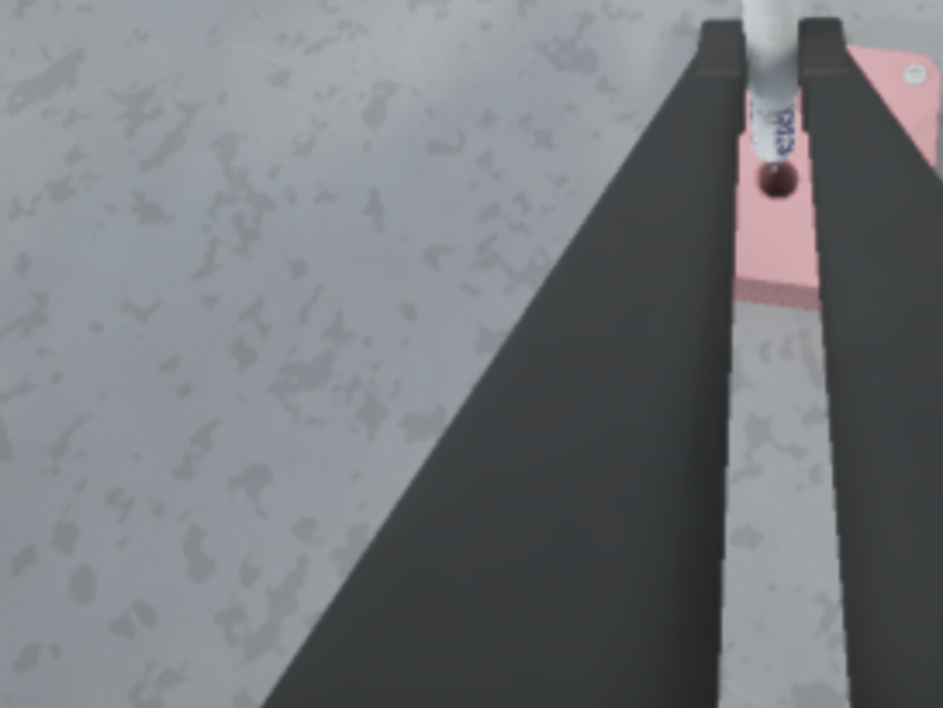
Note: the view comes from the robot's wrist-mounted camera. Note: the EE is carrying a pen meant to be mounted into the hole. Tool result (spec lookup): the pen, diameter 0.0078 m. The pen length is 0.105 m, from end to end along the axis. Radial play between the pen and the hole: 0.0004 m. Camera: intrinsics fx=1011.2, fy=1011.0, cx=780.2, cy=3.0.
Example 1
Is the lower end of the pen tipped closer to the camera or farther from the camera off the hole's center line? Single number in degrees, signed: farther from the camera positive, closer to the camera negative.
-9
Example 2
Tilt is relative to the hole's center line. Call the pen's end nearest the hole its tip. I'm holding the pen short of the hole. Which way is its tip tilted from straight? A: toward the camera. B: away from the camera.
A
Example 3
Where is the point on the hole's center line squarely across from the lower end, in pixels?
[778, 146]
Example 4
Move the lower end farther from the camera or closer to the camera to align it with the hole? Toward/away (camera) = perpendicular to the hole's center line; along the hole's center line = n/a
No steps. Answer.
Farther
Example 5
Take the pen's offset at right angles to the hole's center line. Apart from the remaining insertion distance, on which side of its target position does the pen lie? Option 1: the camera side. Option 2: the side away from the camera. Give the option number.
1
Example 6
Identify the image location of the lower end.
[774, 168]
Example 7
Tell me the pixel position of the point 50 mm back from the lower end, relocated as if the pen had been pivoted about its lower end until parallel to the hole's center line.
[771, 64]
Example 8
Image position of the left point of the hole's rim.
[757, 178]
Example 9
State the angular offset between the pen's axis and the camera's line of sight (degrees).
26°
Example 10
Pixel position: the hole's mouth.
[778, 177]
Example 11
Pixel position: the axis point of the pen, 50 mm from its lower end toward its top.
[771, 15]
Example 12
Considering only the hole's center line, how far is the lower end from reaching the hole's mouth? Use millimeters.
20 mm
